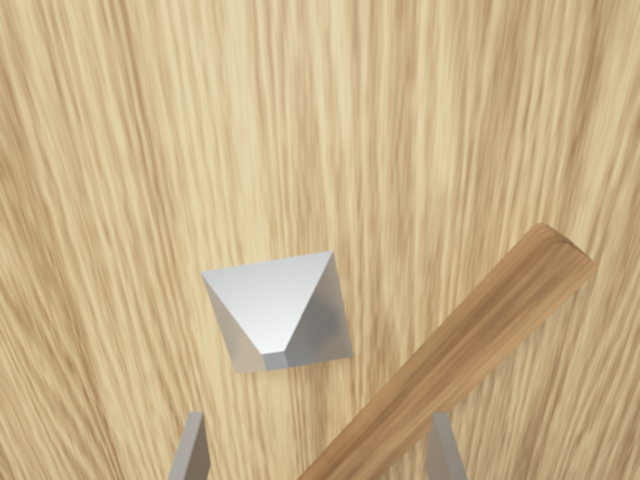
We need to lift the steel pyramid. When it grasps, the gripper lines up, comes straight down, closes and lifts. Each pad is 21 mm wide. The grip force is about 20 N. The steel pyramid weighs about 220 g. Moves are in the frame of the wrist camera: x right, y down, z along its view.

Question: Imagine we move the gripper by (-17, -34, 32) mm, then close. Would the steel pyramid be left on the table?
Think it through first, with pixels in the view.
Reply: Open fingertips: (184, 304) and (361, 305)
Their height above the table: 15 mm
Way in: clear.
The fingers overlap it by 11 mm from their tips.
They meet a corner or a slope.
That's too steep for friction to hold.
Answer: Yes
